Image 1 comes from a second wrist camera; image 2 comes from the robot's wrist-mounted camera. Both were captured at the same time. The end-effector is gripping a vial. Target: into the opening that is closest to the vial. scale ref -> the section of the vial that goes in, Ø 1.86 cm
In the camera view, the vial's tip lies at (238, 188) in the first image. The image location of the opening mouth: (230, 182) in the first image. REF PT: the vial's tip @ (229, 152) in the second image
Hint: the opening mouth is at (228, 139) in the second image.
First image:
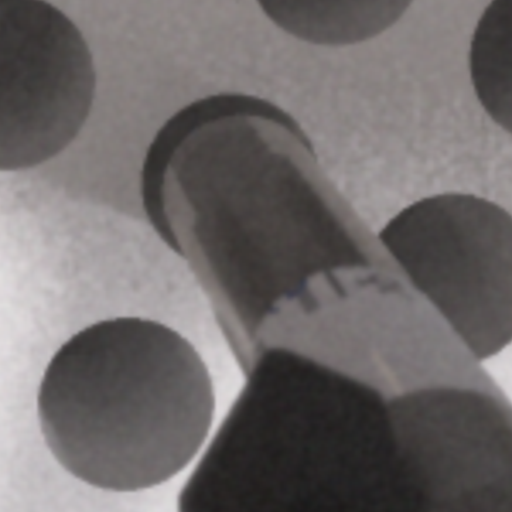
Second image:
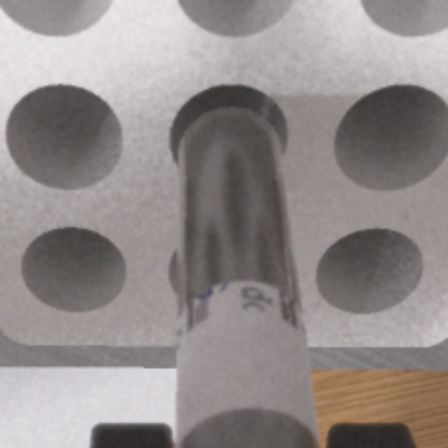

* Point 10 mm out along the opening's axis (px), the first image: (248, 204)
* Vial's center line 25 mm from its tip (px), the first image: (283, 260)
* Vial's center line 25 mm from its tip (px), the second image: (233, 228)
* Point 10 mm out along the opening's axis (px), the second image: (230, 169)
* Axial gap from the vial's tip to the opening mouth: 4.0 mm
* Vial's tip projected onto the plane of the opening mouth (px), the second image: (228, 140)
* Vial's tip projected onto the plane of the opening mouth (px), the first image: (231, 179)
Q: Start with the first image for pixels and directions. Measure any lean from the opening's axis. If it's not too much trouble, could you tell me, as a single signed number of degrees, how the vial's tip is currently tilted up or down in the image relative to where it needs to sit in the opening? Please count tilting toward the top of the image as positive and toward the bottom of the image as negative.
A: +3°
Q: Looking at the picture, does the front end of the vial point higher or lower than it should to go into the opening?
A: higher
